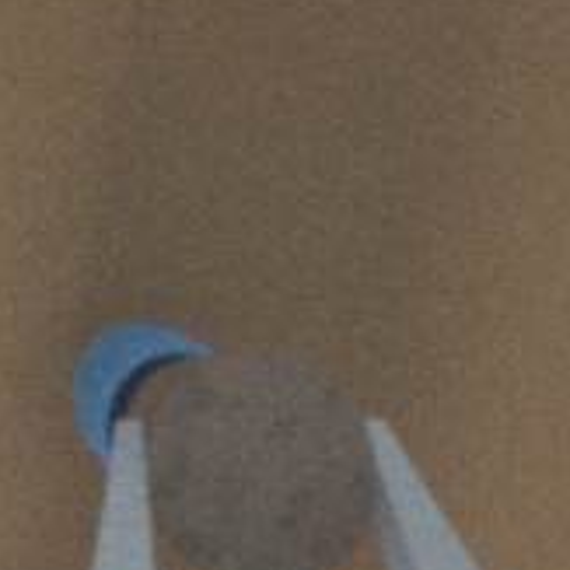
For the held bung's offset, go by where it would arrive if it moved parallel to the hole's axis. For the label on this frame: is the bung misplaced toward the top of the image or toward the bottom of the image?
Top
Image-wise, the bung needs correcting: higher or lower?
Lower
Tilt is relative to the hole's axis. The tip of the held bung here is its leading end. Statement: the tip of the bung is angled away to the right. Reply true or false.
false
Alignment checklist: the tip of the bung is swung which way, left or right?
left
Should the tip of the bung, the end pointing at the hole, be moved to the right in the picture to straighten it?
Yes
